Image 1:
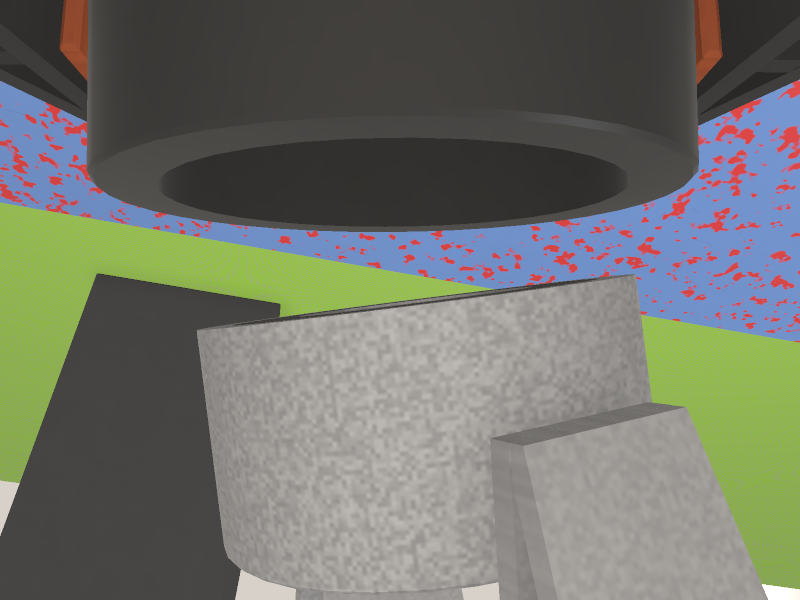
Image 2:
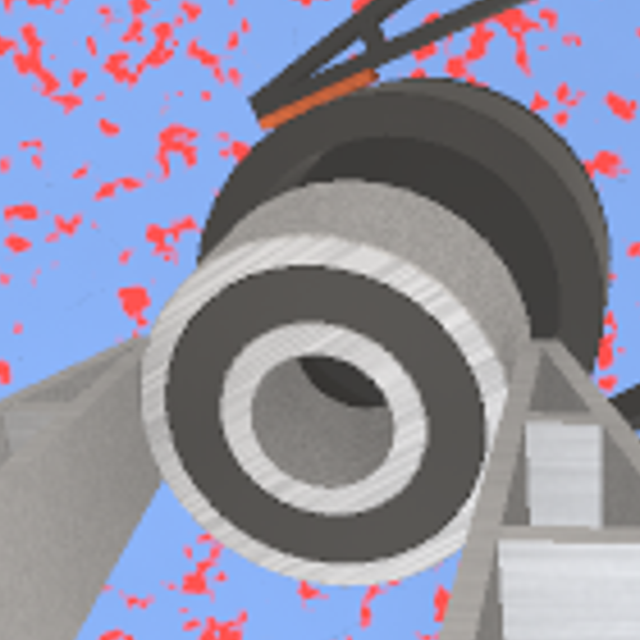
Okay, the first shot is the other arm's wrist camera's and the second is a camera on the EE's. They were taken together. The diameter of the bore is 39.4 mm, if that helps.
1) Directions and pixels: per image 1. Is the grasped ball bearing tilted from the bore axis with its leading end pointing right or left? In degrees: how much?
Left, 6.6°
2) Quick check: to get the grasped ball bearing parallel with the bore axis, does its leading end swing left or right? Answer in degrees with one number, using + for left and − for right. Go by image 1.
-6.6
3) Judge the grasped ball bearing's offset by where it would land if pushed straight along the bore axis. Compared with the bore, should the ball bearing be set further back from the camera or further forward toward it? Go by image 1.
Further forward
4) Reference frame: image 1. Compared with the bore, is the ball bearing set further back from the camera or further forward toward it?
Further back
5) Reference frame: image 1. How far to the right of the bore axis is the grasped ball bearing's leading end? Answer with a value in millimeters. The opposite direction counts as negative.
1.7
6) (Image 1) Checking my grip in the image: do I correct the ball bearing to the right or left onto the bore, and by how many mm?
Left, 1.7 mm
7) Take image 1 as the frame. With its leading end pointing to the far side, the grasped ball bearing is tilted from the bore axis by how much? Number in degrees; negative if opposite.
-2.8
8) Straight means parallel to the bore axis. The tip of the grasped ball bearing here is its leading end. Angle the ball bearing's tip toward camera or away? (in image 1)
away
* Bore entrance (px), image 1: (394, 195)
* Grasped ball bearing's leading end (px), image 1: (414, 301)
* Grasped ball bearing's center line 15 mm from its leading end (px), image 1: (435, 464)
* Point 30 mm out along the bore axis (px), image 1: (398, 544)
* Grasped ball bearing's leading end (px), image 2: (359, 348)
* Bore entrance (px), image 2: (393, 304)
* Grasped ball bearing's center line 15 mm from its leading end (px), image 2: (329, 406)
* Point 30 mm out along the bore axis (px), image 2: (333, 379)
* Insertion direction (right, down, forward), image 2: [0.00, -0.21, 0.98]
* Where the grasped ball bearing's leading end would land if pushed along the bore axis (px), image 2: (376, 327)
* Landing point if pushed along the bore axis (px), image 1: (413, 201)
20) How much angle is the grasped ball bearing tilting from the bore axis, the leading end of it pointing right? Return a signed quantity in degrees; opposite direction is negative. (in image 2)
-0.2
